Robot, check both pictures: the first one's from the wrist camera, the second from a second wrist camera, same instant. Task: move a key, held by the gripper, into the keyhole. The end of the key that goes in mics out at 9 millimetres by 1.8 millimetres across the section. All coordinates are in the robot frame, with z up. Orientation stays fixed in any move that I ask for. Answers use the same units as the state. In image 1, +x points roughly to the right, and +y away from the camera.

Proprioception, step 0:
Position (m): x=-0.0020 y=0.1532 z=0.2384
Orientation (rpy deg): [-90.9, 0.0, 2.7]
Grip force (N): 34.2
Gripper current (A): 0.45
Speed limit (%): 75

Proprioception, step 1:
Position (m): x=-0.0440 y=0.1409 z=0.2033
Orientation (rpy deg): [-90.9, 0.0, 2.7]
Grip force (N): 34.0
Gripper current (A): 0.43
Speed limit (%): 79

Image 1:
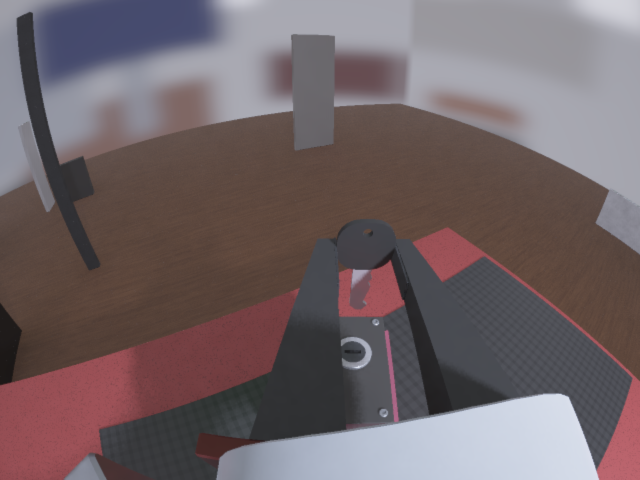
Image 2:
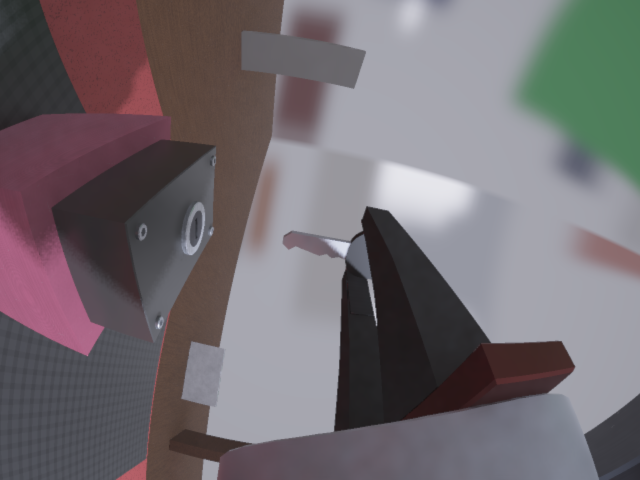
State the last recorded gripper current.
0.43 A
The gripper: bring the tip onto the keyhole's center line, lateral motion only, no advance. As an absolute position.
x=-0.0437 y=0.1378 z=0.2033
